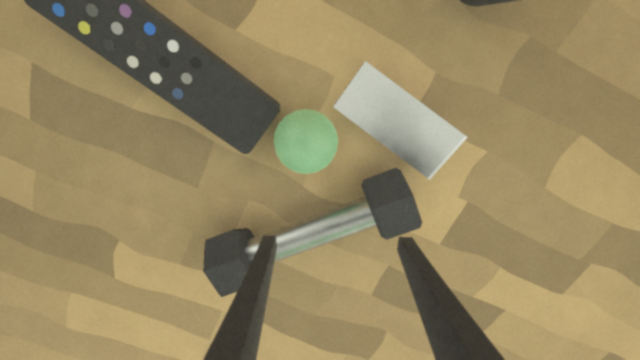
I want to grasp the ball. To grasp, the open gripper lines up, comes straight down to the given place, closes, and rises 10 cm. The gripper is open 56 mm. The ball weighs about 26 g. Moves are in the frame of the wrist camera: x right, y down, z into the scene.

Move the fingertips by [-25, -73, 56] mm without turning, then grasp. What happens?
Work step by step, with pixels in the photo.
Open fingertips: [250, 112] and [336, 113]
Their height above the table: 27 mm
Way in: clear.
The fingers overlap it by 10 mm from their tips.
They only catch its edge, so the first finger pushes it aside.
Answer: A finger catches its edge, and pushes it aside.
